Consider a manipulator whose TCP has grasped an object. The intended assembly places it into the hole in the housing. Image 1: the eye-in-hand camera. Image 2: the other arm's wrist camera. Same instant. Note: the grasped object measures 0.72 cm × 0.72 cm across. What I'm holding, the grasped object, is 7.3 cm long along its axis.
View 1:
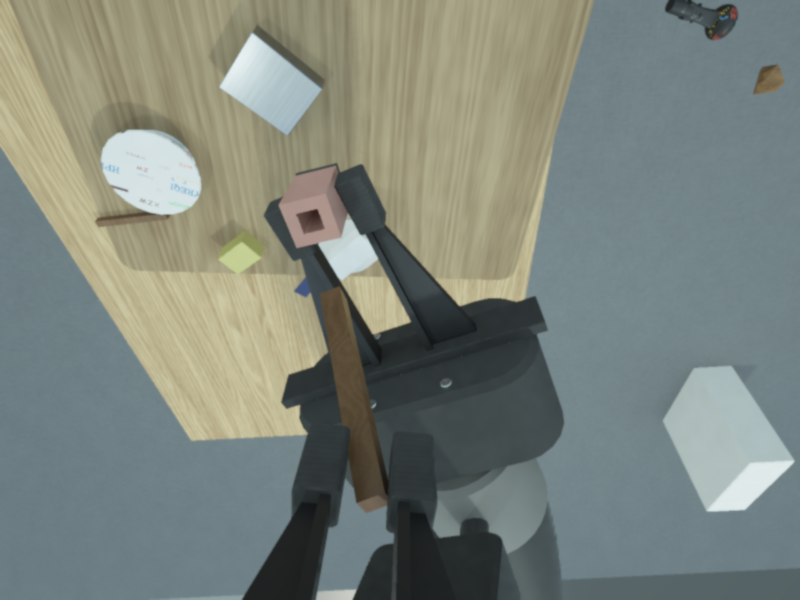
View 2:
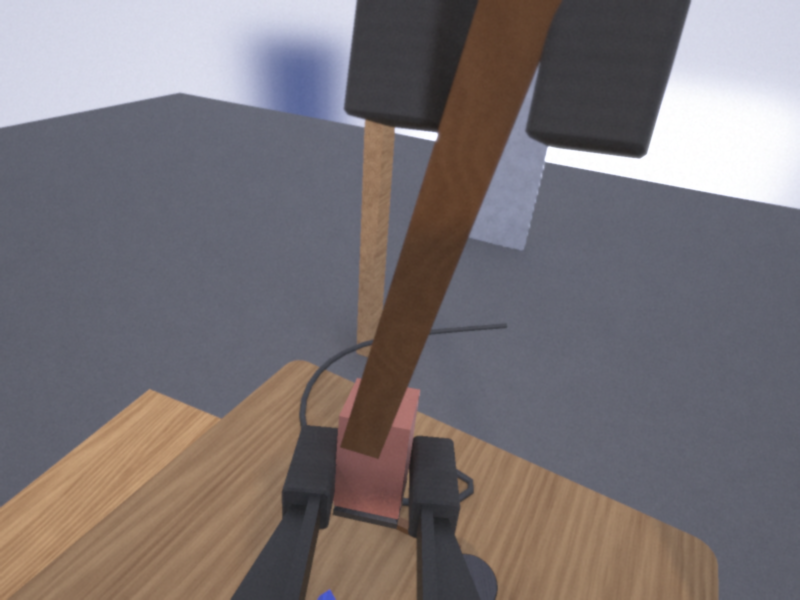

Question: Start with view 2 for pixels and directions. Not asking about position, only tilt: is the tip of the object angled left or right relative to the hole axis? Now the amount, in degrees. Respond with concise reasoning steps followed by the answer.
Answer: Tip at [363, 436]
50 mm back along its center line: [449, 194]
If it were straight, that would be at [389, 154]
The difference has a component of 60.3 px right
At about 7.63 px/mm, that's 60.3 / 7.63 = 7.9 mm
Its tail end leans asin(7.9 / 50) = 9° that way, so its tip points left
=> 9° left
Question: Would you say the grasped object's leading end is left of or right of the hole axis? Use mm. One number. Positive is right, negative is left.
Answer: -3.0
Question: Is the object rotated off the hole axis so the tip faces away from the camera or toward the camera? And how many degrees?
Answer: 15° away
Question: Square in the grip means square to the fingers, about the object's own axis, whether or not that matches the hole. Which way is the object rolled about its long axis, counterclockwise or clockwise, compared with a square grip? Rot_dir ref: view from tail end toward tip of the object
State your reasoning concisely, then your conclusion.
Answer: Across its tip, its midline runs from [344, 431] to [382, 442]
Square in the fingers, that would run from [348, 425] to [379, 448]
So it's rolled about 22° counterclockwise
=> counterclockwise
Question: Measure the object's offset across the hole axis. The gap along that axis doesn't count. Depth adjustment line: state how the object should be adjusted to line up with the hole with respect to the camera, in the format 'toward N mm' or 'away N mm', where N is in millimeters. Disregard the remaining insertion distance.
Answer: away 24.5 mm
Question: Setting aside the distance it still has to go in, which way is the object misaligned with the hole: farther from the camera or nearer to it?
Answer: Nearer
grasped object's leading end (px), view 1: [333, 296]
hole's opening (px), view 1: [310, 221]
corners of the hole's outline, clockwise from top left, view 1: [296, 214], [317, 209], [325, 229], [304, 234]
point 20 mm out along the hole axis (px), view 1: [299, 250]
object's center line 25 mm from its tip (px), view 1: [344, 351]
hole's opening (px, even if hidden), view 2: [381, 402]
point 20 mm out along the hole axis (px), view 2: [389, 326]
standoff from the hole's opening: 9.4 mm
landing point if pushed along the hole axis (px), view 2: [360, 476]
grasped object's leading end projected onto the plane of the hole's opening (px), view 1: [336, 282]
